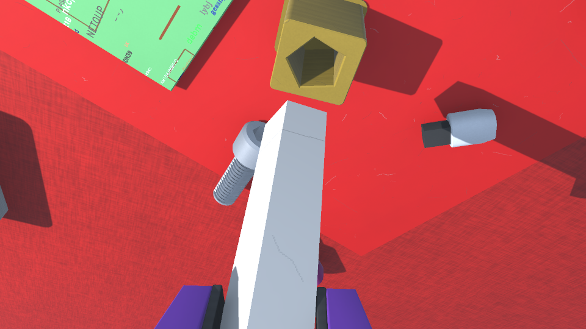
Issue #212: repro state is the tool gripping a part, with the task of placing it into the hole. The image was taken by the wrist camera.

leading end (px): [298, 126]
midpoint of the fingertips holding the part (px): [269, 297]
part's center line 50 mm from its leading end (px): [281, 253]
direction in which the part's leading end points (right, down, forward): [0.09, -0.71, 0.69]
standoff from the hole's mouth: 34 mm
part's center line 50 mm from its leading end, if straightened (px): [284, 248]
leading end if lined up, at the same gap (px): [312, 116]
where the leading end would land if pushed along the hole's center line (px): [304, 75]
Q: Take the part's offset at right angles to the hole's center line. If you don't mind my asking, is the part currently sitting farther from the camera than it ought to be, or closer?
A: farther
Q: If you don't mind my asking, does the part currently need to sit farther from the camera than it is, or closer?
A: closer
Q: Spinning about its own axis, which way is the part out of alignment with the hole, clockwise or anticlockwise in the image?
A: It's out anticlockwise.
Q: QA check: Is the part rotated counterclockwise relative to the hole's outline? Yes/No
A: Yes
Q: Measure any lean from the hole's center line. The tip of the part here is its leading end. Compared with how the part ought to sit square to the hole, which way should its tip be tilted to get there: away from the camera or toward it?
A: Away from the camera
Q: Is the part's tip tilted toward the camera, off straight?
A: Yes.
